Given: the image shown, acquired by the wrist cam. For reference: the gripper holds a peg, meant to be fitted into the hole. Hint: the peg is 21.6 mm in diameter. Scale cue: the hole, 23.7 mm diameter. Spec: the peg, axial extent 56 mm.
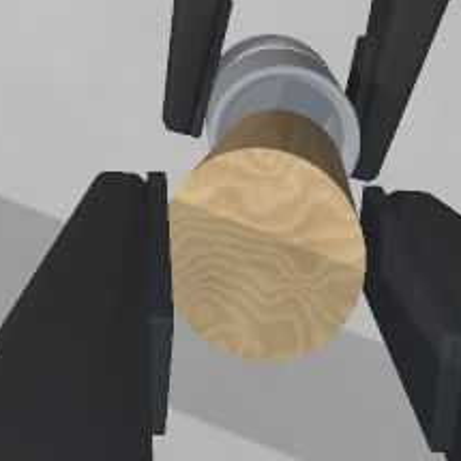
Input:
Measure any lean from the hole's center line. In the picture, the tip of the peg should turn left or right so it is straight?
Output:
left
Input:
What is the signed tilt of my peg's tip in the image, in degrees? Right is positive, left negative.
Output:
4°
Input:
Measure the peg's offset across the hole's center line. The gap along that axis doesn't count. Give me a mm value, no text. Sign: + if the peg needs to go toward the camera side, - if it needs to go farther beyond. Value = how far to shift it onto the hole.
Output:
-5.3
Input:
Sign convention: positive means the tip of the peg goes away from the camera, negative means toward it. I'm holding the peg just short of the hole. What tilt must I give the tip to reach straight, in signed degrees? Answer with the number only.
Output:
-14
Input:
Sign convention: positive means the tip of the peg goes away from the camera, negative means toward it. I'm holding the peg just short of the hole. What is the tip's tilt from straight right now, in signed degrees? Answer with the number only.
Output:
14
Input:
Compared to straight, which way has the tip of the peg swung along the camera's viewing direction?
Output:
Away from the camera
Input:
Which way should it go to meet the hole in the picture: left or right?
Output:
Right
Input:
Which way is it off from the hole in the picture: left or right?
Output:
Left
